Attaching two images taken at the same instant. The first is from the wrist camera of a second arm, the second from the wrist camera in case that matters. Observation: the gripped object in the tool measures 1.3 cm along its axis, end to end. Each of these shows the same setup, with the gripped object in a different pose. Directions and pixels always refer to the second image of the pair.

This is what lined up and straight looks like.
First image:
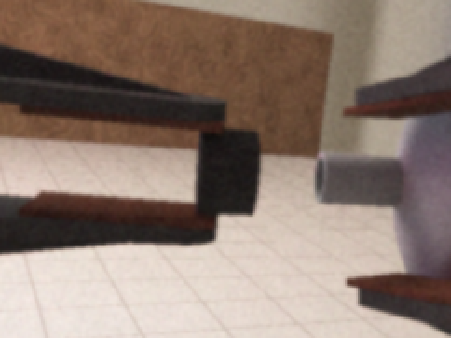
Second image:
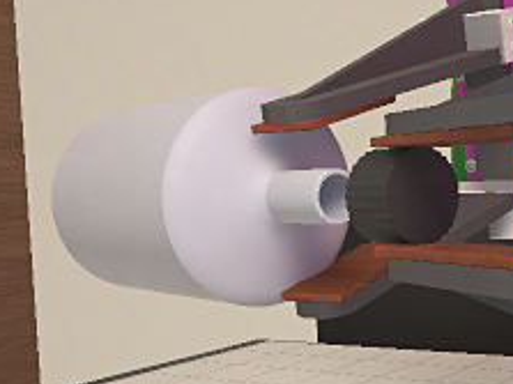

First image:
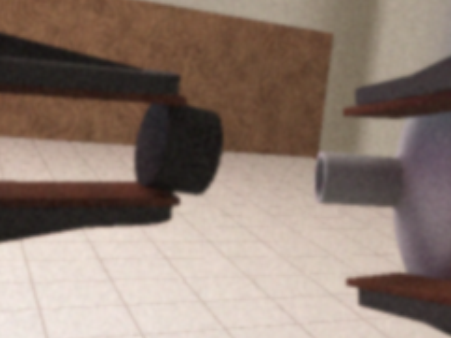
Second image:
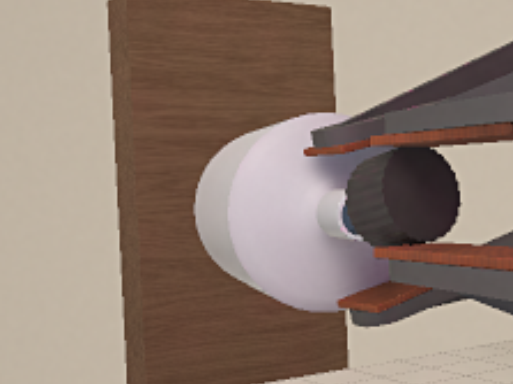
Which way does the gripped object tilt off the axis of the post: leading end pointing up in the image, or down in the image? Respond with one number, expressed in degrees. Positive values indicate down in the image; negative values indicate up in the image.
11.7
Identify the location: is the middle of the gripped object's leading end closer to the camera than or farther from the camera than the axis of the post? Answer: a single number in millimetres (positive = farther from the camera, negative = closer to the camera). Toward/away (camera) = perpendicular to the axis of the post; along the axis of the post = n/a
-3.9
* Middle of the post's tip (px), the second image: (362, 215)

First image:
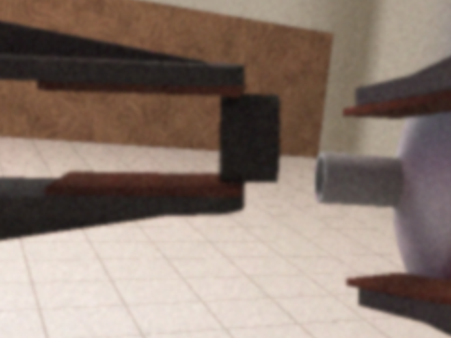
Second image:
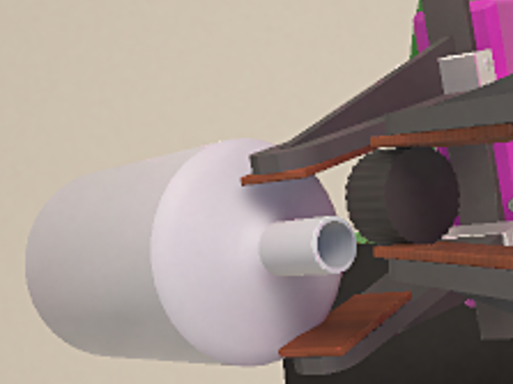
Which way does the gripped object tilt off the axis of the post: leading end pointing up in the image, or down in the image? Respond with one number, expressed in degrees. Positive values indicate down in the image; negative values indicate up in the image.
-3.3
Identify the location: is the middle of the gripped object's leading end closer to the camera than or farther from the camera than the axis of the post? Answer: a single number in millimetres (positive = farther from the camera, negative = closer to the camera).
4.7
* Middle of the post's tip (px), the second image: (335, 244)

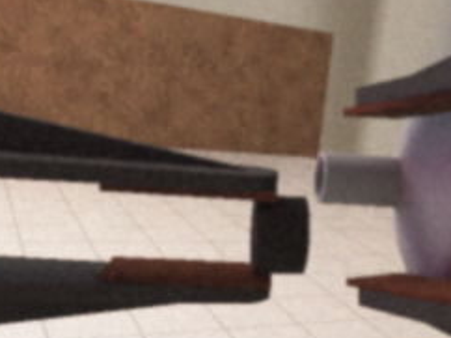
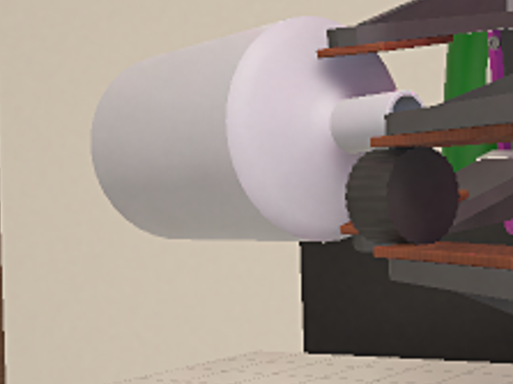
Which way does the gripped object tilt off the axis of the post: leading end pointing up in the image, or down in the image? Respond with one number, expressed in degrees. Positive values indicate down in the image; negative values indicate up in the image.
-0.9
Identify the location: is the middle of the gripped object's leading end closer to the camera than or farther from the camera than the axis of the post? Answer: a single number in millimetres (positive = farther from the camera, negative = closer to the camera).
-10.2
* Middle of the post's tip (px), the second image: (408, 118)

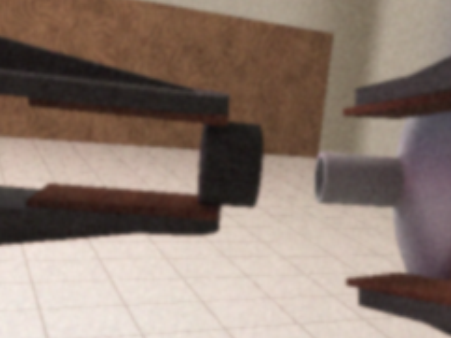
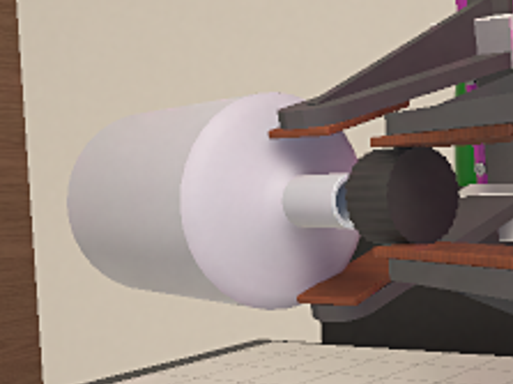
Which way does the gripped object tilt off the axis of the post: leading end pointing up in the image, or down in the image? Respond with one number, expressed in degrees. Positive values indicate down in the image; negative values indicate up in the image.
0.9
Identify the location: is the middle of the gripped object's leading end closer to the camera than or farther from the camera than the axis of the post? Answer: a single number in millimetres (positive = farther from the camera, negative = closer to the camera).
-4.1
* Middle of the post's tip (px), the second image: (353, 201)

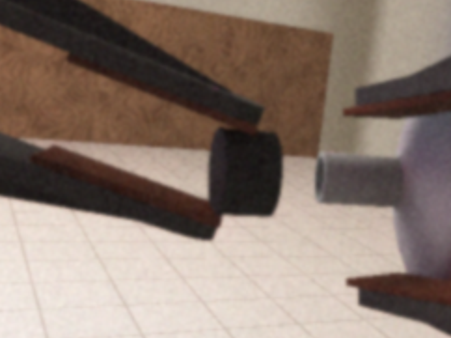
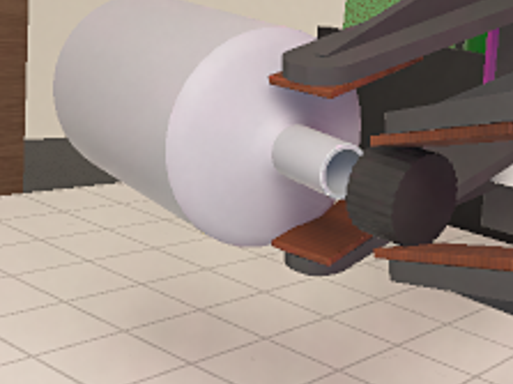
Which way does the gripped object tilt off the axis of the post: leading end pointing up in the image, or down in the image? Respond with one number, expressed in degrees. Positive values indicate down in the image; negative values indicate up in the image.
3.3
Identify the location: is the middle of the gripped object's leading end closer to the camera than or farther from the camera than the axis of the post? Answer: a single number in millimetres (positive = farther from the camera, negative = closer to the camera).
0.4
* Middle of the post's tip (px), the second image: (344, 172)
